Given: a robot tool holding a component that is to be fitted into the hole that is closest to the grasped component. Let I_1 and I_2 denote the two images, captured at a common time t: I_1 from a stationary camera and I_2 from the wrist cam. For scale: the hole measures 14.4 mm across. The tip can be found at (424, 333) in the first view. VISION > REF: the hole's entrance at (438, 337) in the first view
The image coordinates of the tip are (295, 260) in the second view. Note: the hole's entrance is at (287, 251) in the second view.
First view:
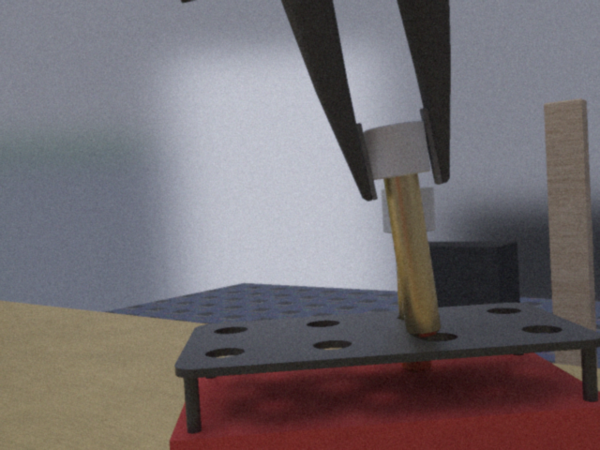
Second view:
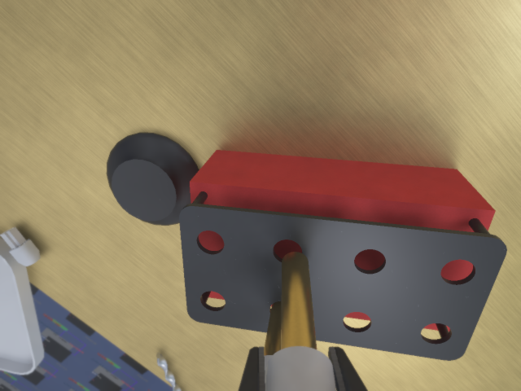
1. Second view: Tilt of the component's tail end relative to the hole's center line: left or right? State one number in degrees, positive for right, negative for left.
+6
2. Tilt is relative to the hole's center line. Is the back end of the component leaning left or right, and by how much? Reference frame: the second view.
Right, 6°
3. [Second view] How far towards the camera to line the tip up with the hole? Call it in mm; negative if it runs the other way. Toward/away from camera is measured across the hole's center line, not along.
+3.9
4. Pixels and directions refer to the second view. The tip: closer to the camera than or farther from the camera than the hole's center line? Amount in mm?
3.9 mm farther
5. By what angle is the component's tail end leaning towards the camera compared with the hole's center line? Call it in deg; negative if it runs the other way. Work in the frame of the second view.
0
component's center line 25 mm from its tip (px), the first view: (414, 267)
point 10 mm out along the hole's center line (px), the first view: (436, 309)
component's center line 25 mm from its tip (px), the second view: (296, 296)
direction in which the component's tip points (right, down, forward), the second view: [0.08, -0.45, 0.89]
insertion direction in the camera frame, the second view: [0.17, -0.44, 0.88]
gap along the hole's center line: 0.6 mm
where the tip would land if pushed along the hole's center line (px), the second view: (295, 259)
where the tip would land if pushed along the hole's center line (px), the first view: (424, 335)
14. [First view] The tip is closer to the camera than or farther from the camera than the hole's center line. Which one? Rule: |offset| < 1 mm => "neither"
farther
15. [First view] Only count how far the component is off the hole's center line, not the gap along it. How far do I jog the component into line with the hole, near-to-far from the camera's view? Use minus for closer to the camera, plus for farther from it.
-3.0 mm
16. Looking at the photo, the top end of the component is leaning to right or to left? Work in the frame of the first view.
left
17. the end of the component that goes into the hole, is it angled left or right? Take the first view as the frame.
right
